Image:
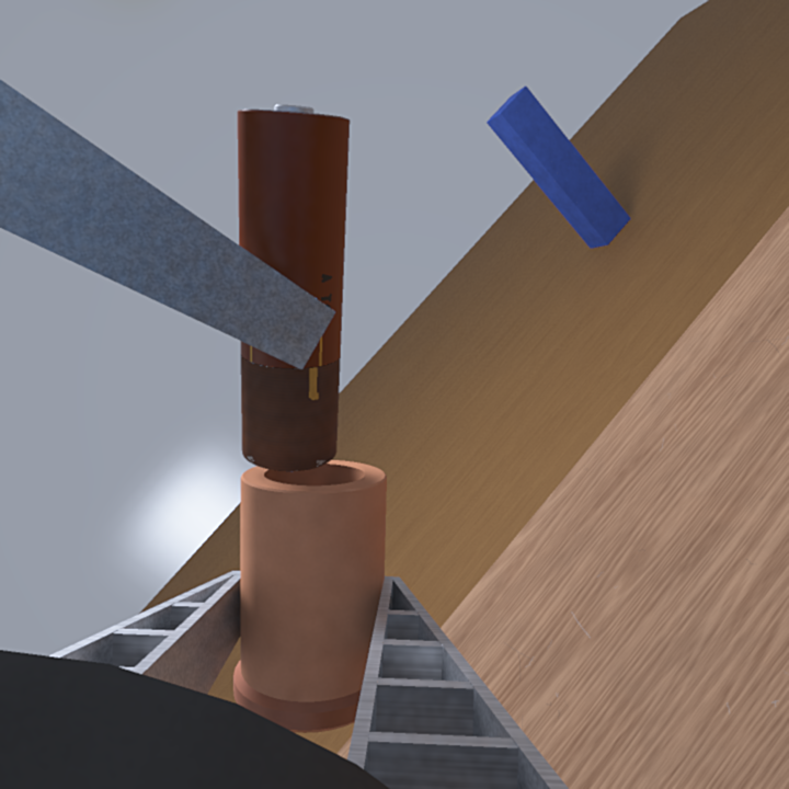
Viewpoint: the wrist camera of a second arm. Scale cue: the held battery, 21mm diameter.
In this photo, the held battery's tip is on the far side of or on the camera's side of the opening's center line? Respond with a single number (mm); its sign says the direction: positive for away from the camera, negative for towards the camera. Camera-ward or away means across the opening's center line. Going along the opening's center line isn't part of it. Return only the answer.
4.5
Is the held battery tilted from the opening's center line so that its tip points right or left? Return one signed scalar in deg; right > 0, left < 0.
-0.5
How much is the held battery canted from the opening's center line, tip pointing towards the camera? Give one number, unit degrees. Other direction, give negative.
-14.2
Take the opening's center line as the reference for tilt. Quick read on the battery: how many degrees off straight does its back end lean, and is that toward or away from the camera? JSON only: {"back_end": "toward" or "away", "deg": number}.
{"back_end": "toward", "deg": 14.2}
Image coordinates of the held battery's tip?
(289, 451)
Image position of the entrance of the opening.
(314, 473)
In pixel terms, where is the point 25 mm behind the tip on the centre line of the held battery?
(291, 344)
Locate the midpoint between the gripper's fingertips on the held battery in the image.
(320, 339)
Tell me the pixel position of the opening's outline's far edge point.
(314, 463)
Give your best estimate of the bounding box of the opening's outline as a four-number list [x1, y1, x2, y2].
[263, 463, 364, 485]
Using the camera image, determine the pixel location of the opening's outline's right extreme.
(364, 473)
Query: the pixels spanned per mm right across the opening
4.6
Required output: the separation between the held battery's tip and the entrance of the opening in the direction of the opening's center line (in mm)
4.1
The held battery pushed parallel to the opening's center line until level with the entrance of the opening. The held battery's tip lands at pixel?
(289, 469)
